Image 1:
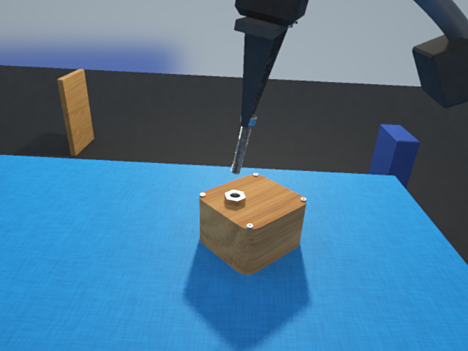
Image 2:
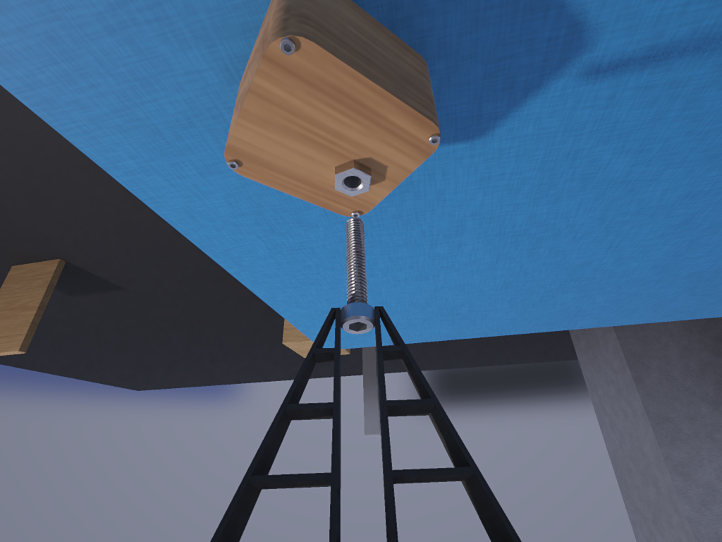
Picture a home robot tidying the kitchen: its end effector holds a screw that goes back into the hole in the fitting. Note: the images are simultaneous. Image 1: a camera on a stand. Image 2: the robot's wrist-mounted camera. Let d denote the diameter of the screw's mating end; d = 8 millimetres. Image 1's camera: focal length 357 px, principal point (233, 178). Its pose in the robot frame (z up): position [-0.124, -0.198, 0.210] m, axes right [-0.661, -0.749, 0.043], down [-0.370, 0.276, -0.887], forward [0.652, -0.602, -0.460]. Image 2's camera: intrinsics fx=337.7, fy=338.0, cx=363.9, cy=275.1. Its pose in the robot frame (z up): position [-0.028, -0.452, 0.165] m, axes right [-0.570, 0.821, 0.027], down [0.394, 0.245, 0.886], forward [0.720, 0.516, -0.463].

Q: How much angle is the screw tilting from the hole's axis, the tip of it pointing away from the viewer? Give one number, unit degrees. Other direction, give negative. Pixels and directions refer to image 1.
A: 3
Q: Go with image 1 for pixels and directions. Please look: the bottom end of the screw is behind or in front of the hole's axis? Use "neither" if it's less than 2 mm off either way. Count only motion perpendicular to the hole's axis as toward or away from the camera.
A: neither
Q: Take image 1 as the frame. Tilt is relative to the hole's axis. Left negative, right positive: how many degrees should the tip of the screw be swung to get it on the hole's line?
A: 9°
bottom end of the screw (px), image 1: (235, 172)
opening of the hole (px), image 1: (235, 195)
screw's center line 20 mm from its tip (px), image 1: (240, 151)
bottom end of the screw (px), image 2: (355, 223)
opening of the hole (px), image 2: (352, 183)
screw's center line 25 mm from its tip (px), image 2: (356, 267)
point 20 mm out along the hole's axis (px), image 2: (353, 217)
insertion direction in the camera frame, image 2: [-0.03, -0.89, 0.46]
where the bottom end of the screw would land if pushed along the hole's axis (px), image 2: (354, 184)
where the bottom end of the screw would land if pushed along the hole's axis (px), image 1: (234, 195)
